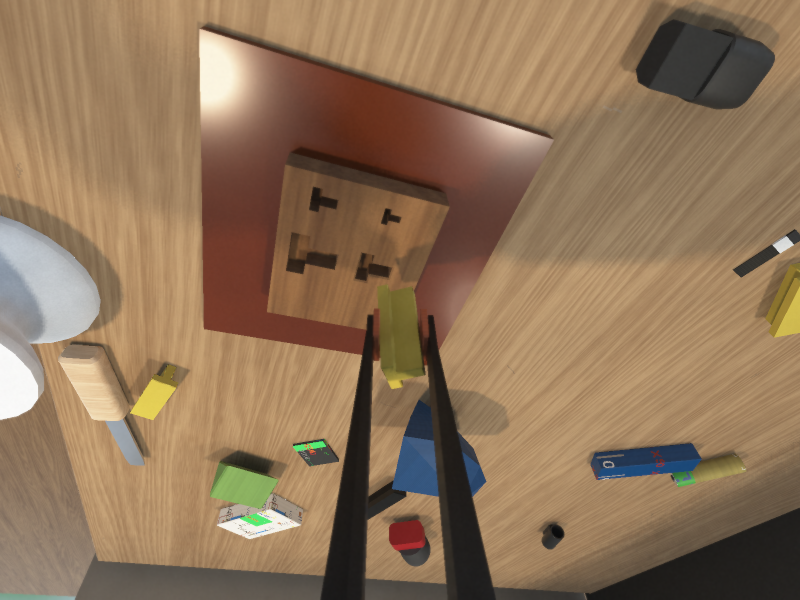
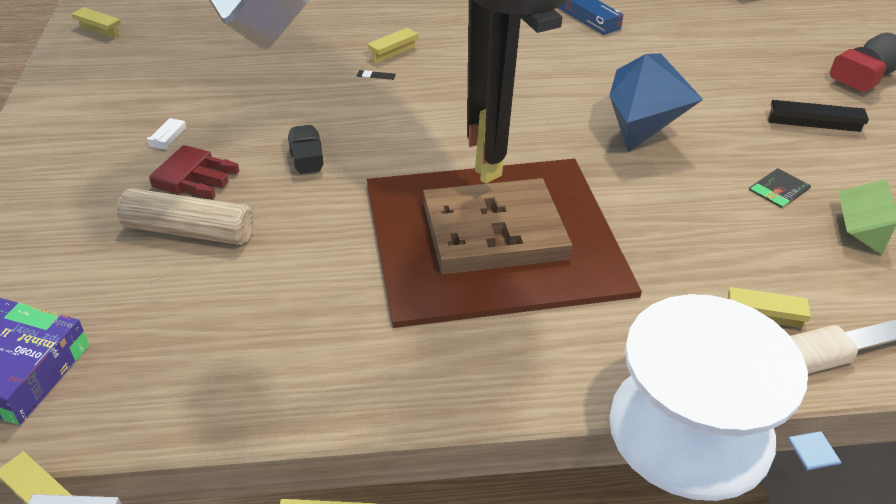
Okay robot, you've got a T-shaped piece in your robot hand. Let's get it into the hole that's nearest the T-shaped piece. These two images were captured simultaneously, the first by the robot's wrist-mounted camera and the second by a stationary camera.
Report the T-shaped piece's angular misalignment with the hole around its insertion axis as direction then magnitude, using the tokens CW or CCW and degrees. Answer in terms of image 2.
CCW 32.0
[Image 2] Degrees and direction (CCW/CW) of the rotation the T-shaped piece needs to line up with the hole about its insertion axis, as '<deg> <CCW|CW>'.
32.0 CW
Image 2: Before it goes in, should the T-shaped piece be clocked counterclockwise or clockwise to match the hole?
clockwise
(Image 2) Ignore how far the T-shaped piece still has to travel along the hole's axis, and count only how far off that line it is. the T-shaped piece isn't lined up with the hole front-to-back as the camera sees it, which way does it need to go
forward, toward the camera
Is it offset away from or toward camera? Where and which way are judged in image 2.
Away
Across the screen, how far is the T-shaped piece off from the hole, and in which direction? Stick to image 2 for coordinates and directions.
4.4 mm to the left
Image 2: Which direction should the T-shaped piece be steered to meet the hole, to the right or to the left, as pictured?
It should be steered to the right.
